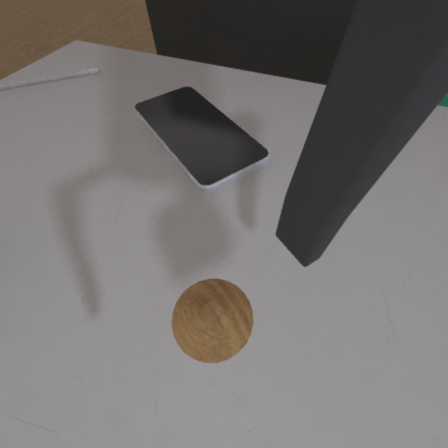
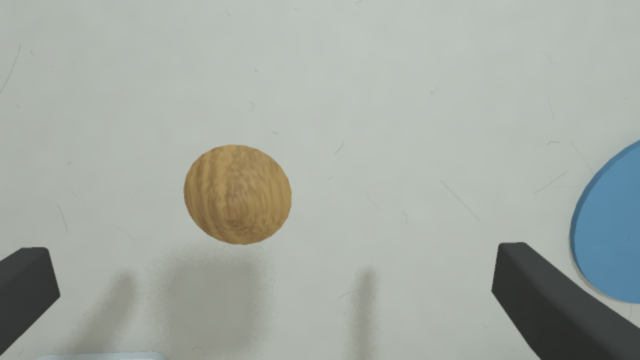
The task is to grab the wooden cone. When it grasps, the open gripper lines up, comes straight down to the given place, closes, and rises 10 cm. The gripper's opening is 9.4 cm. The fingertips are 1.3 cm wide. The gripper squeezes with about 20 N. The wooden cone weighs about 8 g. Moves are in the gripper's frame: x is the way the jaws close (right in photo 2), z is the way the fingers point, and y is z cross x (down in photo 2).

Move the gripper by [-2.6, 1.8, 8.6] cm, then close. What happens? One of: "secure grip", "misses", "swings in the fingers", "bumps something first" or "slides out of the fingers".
slides out of the fingers

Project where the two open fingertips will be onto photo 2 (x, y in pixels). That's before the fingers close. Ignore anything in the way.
[126, 199] and [344, 197]

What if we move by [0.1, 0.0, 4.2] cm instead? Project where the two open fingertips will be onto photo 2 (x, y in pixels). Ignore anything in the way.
[140, 198] and [441, 195]

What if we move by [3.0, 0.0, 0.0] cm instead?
[197, 271] and [636, 267]

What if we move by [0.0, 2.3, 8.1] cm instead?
[185, 214] and [408, 212]
